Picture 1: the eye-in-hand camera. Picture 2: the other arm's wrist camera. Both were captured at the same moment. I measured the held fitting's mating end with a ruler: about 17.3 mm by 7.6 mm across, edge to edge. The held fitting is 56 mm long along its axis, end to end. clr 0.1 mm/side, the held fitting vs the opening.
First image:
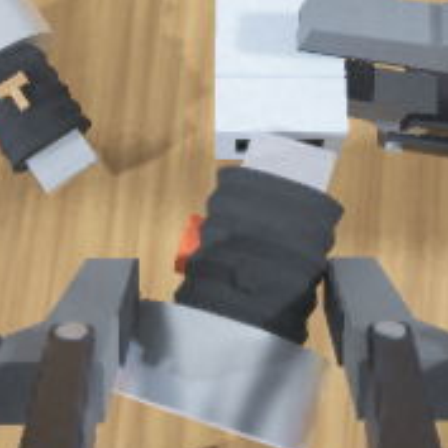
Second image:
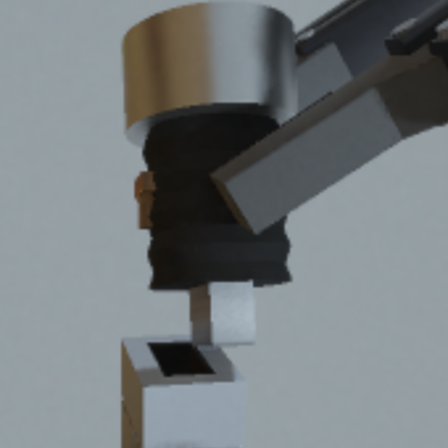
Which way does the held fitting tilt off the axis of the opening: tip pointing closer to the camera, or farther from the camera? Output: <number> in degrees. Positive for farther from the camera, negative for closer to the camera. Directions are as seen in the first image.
1
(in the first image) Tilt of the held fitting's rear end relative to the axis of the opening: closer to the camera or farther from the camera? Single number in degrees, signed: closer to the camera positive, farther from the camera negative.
1
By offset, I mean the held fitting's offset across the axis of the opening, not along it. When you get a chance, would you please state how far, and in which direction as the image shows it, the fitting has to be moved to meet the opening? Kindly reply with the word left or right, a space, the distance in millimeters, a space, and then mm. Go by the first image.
left 3.2 mm
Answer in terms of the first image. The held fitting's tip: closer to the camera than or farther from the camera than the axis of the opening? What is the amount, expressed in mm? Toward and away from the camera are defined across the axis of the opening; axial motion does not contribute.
closer, 7.1 mm
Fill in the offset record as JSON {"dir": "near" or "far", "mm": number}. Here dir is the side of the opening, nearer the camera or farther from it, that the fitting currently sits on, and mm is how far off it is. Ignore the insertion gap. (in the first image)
{"dir": "near", "mm": 7.1}
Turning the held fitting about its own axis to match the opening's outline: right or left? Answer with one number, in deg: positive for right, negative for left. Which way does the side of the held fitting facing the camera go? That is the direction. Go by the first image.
0
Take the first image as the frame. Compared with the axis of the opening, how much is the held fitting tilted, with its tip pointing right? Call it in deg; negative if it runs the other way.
18
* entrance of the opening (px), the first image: (279, 146)
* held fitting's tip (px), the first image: (294, 146)
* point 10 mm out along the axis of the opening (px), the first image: (280, 191)
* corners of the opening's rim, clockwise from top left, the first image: (238, 139), (321, 140), (318, 152), (238, 152)
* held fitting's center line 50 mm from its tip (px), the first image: (216, 391)
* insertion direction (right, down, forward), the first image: [-0.01, -0.93, 0.36]
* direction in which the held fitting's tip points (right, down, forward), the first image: [0.30, -0.88, 0.36]
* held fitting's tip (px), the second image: (222, 346)
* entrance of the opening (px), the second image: (179, 357)
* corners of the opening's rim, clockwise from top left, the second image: (149, 344), (190, 342), (211, 372), (166, 375)
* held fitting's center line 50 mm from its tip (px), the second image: (208, 71)
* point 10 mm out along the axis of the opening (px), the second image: (179, 304)
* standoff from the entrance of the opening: 2.7 mm
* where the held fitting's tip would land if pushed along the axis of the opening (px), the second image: (221, 360)
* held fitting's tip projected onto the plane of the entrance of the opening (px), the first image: (294, 134)
